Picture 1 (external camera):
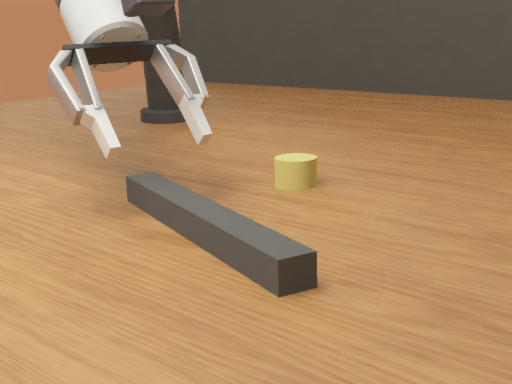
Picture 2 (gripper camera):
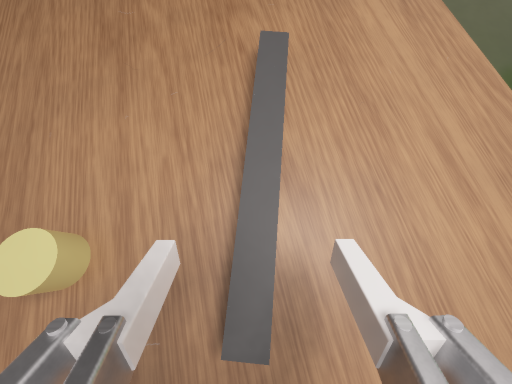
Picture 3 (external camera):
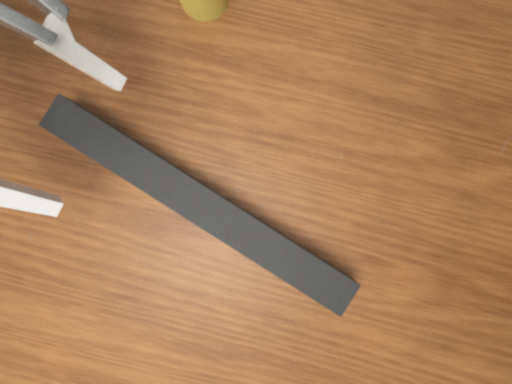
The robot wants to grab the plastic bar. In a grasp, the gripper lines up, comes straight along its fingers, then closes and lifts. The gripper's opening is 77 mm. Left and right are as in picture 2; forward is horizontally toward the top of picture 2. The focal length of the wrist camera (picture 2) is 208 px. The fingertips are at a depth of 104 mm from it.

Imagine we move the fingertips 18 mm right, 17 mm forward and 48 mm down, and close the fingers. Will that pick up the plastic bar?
Yes.

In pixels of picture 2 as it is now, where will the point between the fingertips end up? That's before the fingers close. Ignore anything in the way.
(279, 230)

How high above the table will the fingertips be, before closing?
11 mm

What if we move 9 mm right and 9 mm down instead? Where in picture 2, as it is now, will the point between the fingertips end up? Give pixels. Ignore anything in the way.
(272, 252)

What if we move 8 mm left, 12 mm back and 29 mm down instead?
(242, 273)

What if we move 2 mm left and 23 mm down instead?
(252, 254)

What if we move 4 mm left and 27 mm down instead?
(249, 253)

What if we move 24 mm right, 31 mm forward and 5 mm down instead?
(296, 196)

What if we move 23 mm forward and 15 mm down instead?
(255, 213)
